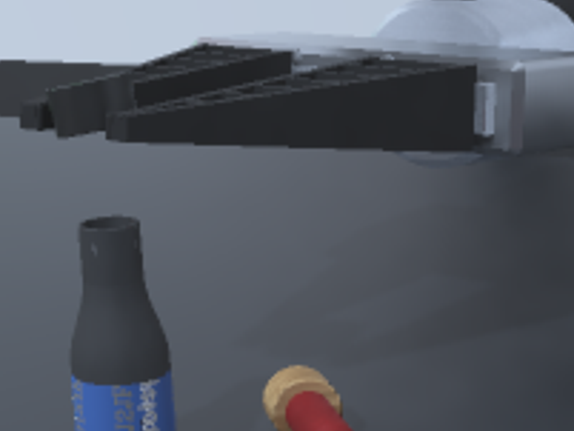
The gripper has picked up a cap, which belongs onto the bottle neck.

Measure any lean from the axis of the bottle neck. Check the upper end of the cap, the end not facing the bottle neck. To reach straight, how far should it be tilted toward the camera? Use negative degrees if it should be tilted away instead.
7°
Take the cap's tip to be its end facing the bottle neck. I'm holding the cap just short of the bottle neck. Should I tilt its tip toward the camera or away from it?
Away from the camera.
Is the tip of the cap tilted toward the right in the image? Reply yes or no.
yes
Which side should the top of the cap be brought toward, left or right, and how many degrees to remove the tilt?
Right, 8°
